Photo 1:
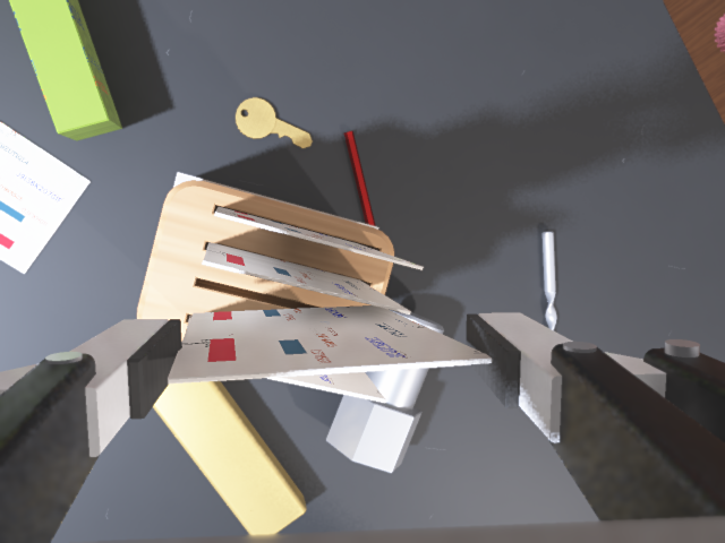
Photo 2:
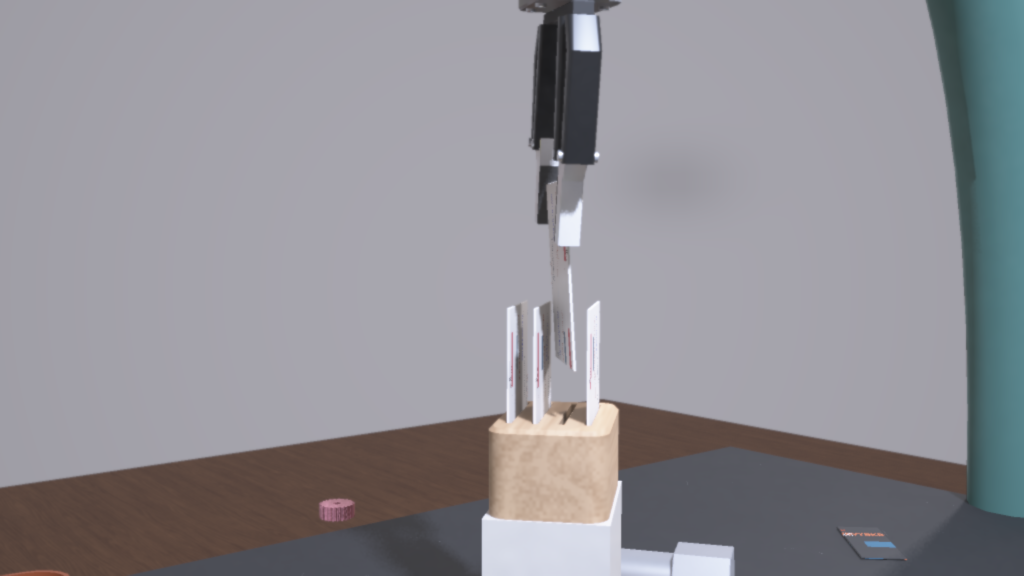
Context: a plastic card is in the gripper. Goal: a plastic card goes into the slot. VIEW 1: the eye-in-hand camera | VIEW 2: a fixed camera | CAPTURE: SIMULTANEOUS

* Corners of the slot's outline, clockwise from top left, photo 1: (196,277), (361,317), (359,325), (194,286)
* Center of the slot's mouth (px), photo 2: (567,413)
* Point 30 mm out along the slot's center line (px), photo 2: (568,350)
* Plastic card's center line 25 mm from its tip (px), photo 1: (297,321)
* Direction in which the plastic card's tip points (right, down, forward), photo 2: [0.06, 1.00, 0.06]
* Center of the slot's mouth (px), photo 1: (280,302)

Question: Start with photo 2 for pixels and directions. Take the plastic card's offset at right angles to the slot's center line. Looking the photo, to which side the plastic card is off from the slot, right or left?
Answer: Left
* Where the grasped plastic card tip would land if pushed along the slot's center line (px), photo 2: (564,413)
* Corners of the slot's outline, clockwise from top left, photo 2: (571,403), (576,403), (563,424), (557,424)

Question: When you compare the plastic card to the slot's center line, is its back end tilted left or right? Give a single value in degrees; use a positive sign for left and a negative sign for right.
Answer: 3

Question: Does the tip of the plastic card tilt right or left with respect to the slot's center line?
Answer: Right
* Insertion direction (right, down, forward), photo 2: [0.00, 1.00, 0.06]

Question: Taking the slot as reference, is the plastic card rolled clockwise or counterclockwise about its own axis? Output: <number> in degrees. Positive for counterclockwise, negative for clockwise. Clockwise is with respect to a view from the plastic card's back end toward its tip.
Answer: 16
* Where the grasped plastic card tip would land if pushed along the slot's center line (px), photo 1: (281,298)
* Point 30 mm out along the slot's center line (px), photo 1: (289,318)
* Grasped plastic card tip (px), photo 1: (288,310)
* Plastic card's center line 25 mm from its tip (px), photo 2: (562,311)
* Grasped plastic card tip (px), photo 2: (565,363)

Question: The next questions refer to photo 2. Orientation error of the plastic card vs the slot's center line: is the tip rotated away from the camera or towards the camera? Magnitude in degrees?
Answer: 0°
